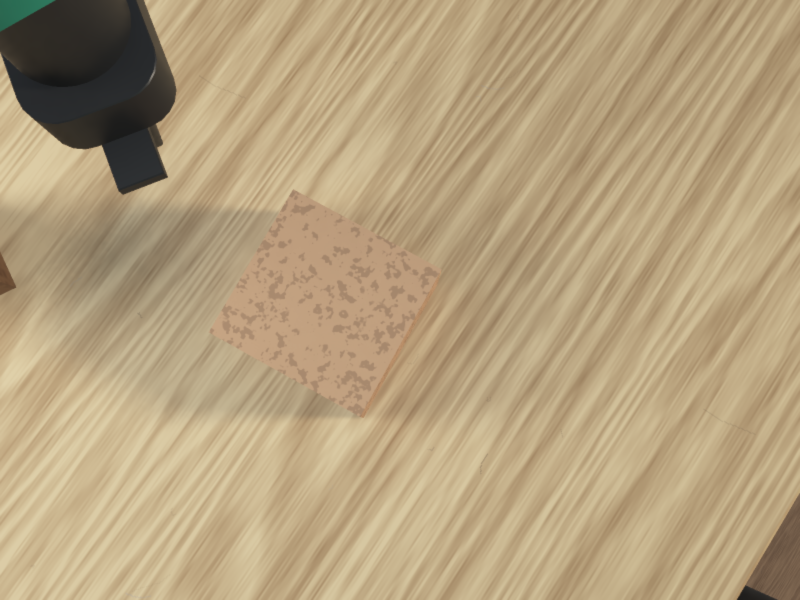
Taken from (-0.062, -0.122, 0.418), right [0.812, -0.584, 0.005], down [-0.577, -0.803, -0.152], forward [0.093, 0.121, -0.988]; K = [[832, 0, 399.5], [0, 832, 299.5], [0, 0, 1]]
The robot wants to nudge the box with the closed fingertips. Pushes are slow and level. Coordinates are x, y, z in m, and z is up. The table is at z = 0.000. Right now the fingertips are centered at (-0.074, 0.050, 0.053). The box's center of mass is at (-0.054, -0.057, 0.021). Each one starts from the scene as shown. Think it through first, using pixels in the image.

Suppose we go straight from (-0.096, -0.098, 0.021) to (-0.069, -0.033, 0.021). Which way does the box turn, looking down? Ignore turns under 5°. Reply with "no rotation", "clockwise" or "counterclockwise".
Center of mass: (329, 307)
Path: (307, 428) to (275, 284)
Looking along the push, its line passes 0.023 m left of the center of mass.
Pushing on the left turns it clockwise.
Answer: clockwise

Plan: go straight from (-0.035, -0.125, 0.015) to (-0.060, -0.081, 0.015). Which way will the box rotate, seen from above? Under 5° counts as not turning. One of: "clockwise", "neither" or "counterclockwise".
Center of mass: (329, 307)
Path: (444, 400) to (349, 356)
Looking along the push, its line passes 0.017 m left of the center of mass.
Pushing on the left turns it clockwise.
Answer: clockwise

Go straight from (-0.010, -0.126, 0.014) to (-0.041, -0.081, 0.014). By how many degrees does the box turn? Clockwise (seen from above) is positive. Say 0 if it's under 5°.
Center of mass: (329, 307)
Path: (488, 371) to (382, 333)
Looking along the push, its line passes 0.002 m left of the center of mass.
That leaves almost no lever to turn it.
Answer: 0

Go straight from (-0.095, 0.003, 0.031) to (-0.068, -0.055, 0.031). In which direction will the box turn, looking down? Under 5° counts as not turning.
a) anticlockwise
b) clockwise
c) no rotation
Center of mass: (329, 307)
Path: (186, 252) to (302, 316)
Looking along the push, its line passes 0.011 m right of the center of mass.
Pushing on the right turns it counterclockwise.
Answer: a

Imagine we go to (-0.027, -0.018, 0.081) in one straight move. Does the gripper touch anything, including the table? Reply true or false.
Path of the gripper's tip: (154, 133) to (319, 174)
Height above the table: 0.053 m to 0.081 m
Nothing is in the way.
Answer: false
